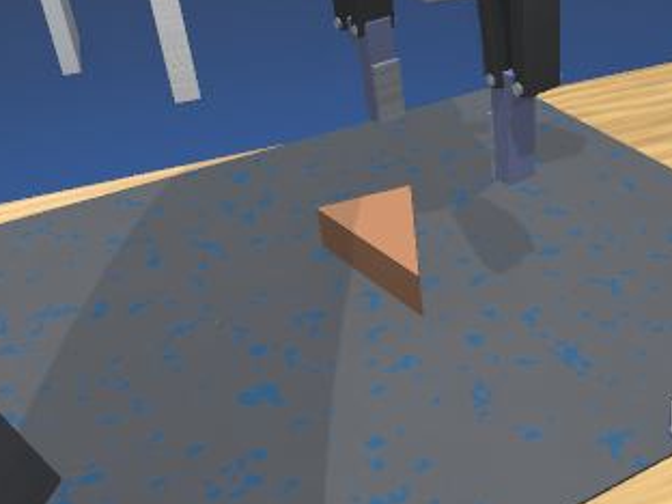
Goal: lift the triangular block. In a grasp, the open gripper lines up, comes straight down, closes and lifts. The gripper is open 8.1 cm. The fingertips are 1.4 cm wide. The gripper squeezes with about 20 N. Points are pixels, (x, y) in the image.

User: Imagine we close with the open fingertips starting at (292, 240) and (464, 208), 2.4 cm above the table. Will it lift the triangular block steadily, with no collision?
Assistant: No
